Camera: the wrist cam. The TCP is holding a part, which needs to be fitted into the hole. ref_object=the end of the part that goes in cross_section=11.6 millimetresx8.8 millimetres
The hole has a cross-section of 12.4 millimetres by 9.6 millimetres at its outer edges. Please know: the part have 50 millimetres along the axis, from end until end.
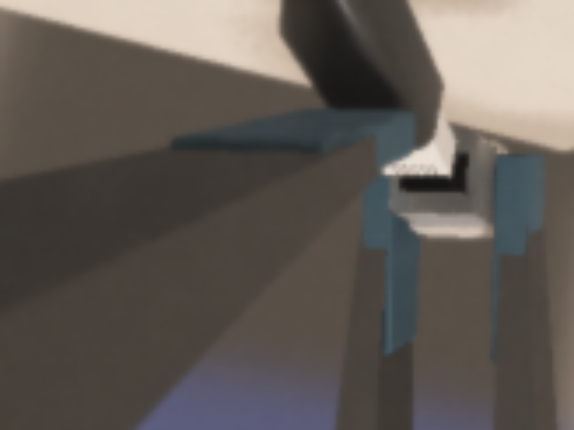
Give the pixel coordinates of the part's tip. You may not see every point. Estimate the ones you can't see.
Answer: [421, 158]
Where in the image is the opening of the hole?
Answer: [433, 171]
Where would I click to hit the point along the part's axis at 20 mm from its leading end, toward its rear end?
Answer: [387, 95]
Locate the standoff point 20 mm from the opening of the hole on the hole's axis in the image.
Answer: [400, 149]
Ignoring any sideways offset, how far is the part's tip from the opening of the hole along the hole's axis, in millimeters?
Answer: 5.1 mm
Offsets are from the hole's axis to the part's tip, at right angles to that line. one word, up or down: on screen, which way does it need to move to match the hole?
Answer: down
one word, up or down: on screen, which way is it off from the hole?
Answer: up
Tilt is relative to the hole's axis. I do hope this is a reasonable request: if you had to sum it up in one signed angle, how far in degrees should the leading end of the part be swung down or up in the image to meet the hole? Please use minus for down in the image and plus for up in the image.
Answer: +18.6°
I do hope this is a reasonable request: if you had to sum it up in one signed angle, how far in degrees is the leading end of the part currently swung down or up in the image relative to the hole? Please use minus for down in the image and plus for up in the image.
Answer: -18.6°
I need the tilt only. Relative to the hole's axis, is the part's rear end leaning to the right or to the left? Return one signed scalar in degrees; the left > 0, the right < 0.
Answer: 0.3
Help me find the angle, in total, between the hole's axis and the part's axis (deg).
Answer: 18.6
